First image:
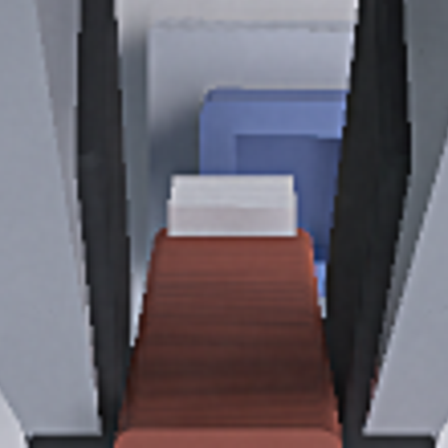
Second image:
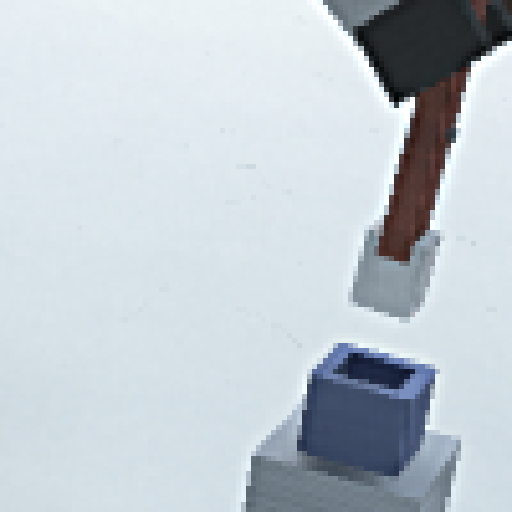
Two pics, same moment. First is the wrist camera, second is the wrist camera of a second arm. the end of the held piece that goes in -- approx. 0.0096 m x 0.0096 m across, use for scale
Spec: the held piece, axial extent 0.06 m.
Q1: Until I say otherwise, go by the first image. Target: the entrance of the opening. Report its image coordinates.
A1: [295, 200]
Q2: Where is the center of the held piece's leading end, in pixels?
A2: [232, 235]
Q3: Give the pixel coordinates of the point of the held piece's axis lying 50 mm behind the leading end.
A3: [229, 420]
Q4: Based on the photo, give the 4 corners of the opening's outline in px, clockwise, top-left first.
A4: [234, 136], [359, 138], [355, 263], [232, 261]
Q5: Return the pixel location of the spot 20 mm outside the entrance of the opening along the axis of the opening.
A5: [301, 235]
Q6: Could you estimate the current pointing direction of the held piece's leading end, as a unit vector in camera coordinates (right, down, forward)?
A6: [0.02, -0.39, 0.92]
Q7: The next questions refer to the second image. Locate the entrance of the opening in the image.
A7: [374, 370]
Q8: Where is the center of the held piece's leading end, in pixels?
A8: [386, 304]
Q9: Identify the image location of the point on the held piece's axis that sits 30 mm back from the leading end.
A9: [434, 118]
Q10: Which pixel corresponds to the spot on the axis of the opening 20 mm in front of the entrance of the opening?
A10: [397, 252]
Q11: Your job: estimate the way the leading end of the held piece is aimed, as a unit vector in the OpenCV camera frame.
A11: [-0.25, 0.90, 0.35]
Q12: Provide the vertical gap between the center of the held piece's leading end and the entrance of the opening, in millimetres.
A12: 13.2 mm
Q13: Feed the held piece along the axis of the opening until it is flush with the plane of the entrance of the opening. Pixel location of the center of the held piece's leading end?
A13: [371, 383]
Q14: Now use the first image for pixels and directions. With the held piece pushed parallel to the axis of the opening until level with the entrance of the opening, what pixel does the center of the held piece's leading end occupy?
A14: [233, 211]
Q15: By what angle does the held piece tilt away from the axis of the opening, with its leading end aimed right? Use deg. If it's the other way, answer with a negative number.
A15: 0
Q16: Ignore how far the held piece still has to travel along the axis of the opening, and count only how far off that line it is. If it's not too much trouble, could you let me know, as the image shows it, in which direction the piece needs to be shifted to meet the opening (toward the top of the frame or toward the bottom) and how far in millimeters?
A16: Toward the top of the frame, 1.0 mm
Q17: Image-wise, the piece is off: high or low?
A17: Low
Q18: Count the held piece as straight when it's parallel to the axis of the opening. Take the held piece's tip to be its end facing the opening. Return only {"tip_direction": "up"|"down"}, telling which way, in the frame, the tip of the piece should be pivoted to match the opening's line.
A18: {"tip_direction": "down"}
